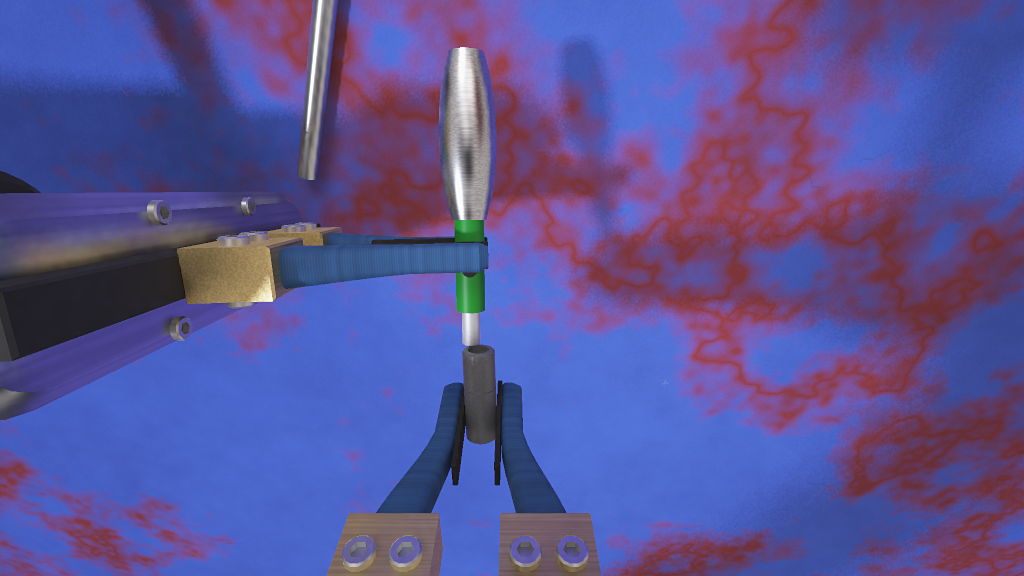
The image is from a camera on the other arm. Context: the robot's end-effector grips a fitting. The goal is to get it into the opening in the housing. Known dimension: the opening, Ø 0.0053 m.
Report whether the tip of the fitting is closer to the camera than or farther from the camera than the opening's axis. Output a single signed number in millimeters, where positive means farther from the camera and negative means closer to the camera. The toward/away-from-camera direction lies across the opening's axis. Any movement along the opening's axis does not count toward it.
+3.8
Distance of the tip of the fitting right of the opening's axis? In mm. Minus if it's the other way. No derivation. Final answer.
-1.7
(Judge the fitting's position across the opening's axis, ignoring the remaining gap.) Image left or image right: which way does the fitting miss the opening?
Image left
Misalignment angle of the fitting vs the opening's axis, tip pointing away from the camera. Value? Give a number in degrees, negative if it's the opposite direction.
-1
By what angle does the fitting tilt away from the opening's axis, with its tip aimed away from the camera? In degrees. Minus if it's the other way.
-1
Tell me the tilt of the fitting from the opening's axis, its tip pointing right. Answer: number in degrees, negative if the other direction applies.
-1
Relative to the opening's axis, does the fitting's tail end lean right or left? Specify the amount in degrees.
right, 1°
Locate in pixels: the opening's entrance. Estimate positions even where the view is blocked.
(478, 349)
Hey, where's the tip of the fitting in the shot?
(471, 343)
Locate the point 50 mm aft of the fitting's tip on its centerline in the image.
(467, 140)
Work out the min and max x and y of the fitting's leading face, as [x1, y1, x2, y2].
[462, 340, 480, 346]
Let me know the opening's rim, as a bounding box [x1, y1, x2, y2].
[467, 346, 488, 353]
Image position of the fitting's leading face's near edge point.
(471, 346)
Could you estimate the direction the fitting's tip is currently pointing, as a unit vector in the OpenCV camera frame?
[0.00, 0.98, 0.19]
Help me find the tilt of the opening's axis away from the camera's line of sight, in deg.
70°
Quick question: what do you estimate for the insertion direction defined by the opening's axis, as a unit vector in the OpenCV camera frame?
[0.02, 0.98, 0.22]
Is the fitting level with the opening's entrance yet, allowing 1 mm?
yes
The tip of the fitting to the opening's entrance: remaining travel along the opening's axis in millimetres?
0.4 mm
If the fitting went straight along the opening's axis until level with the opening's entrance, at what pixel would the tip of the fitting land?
(471, 344)
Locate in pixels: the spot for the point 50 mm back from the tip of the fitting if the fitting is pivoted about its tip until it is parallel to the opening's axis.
(462, 140)
